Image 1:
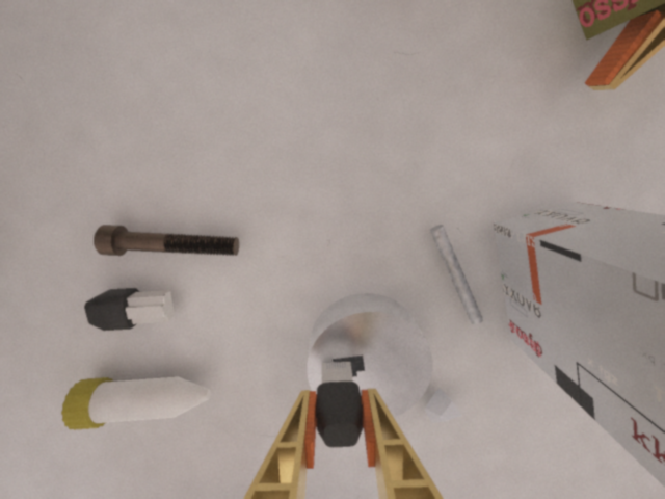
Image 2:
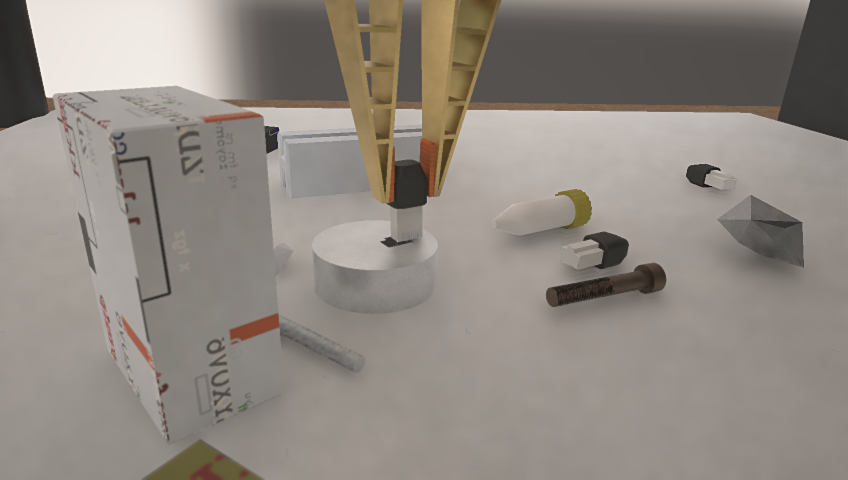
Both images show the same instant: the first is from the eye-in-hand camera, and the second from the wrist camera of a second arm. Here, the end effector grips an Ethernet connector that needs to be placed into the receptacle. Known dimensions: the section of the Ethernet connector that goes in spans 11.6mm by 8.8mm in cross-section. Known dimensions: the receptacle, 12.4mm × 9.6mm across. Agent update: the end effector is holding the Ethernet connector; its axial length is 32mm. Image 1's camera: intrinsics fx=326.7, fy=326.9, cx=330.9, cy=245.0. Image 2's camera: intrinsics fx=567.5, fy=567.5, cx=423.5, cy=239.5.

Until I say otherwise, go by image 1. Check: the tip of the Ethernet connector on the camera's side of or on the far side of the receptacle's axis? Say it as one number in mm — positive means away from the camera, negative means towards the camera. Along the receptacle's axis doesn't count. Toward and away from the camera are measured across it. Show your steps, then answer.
Image 1: tip at x=336, y=368, receptacle at x=348, y=364
Image 2: tip at x=406, y=237, receptacle at x=396, y=241
Let g be the gap along the axis, d the offset away from image 1's camera, and s the offset to the right in image 1
s ≈ -5.3 mm
In image 1 it looks 1.0 mm out along the axis: 0.56 g + 0.83 d + 0.03 s = 1.0
In image 2 it looks 1.8 mm out along the axis: 0.92 g + 0.34 d - 0.19 s = 1.8
Solving: g = 0.5 mm, d = 1.1 mm
Answer: 1.1
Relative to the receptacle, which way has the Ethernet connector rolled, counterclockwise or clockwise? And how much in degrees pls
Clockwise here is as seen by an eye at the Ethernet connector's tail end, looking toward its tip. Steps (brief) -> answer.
Across its tip, its midline runs from x=321, y=369 to x=350, y=368
Matched to the receptacle, that would run from x=321, y=370 to x=350, y=366
So it's rolled about 6° clockwise
Answer: Clockwise, 6°
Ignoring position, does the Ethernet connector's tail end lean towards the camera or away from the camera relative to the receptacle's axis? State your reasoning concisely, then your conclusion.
Tip at x=336, y=368
30 mm back along its center line: x=340, y=430
If it were straight, that would be at x=338, y=426
The difference has a component of 4.1 px away from the camera
At about 2.64 px/mm, that's 4.1 / 2.64 = 1.6 mm
Its tail end leans asin(1.6 / 30) = 3° that way, so its tip points towards the camera
Answer: Away
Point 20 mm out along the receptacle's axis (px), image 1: x=352, y=399
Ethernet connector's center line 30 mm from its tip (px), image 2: x=405, y=167
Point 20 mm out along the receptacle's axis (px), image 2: x=397, y=195
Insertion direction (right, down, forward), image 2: [-0.03, 0.92, 0.39]
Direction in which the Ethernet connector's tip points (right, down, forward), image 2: [0.01, 0.93, 0.36]
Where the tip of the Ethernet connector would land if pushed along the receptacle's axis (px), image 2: x=406, y=238
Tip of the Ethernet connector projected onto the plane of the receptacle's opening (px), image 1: x=336, y=368
